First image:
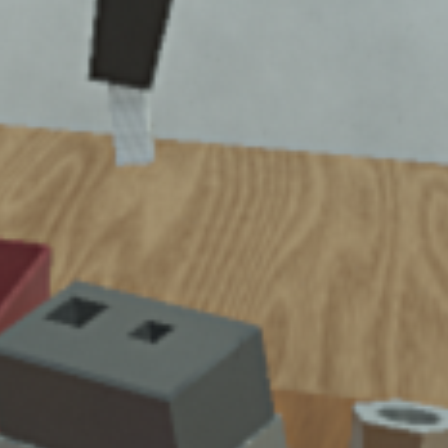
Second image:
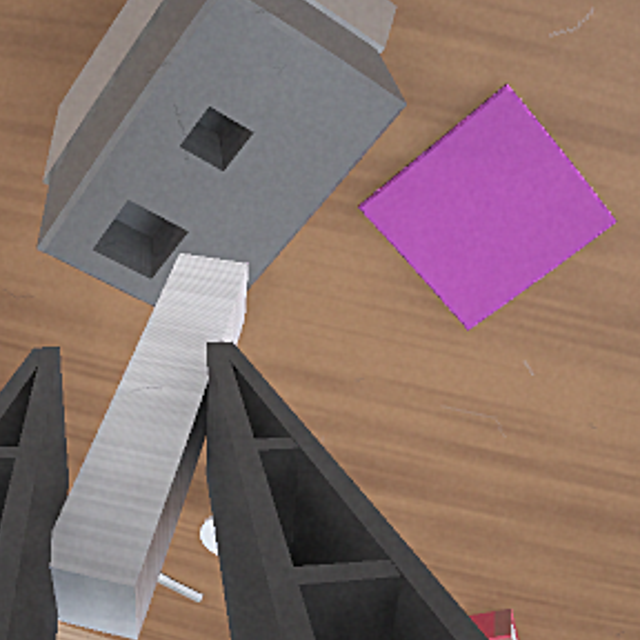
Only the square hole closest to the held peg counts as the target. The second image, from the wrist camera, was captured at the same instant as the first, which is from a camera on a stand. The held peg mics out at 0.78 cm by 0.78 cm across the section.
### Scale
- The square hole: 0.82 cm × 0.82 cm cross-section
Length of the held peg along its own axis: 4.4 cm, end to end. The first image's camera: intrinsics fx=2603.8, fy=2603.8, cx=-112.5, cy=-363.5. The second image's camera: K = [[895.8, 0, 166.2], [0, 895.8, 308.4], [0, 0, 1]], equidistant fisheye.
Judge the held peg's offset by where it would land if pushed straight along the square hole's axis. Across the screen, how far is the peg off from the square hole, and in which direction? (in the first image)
3.2 mm to the right

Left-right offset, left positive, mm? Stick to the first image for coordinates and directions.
-3.2 mm

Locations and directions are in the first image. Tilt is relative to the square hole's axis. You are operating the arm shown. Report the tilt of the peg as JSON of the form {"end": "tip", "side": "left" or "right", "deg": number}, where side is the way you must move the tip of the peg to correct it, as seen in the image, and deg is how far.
{"end": "tip", "side": "right", "deg": 3}

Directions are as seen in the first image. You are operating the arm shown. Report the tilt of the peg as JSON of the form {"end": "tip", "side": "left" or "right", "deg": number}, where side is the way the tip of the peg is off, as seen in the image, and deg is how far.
{"end": "tip", "side": "left", "deg": 3}

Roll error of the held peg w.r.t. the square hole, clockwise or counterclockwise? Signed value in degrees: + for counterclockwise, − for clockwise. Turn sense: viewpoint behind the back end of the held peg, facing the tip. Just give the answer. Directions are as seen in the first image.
33

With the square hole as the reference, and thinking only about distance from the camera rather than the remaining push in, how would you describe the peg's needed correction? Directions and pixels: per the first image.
Closer to the camera

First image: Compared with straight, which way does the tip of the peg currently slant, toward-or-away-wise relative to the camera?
Toward the camera
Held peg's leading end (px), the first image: [136, 161]
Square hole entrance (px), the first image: [151, 331]
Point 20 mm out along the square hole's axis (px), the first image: [137, 252]
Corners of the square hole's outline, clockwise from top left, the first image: [126, 336], [147, 319], [176, 326], [154, 343]
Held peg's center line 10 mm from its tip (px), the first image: [131, 116]
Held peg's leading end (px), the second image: [212, 286]
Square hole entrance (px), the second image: [216, 139]
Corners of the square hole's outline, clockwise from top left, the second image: [209, 106], [254, 132], [223, 171], [179, 146]
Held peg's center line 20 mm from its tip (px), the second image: [166, 405]
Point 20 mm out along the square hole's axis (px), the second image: [224, 209]
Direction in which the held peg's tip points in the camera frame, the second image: [0.26, -0.59, 0.77]
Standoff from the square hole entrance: 40.9 mm
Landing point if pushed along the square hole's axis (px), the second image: [199, 123]
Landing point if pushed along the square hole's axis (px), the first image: [164, 324]
